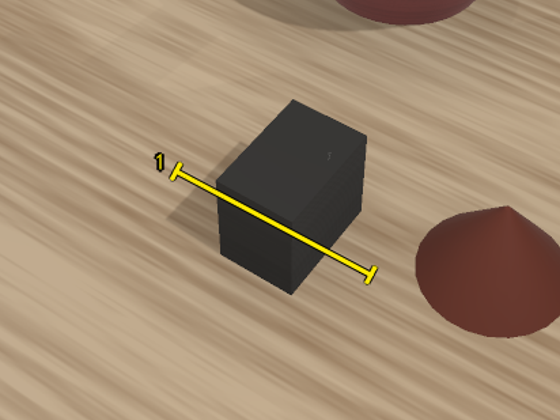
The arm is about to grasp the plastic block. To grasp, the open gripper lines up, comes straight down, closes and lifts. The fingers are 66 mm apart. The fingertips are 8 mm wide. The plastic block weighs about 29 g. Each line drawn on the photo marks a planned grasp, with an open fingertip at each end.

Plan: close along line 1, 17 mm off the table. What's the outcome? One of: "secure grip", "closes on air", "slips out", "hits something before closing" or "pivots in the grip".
secure grip
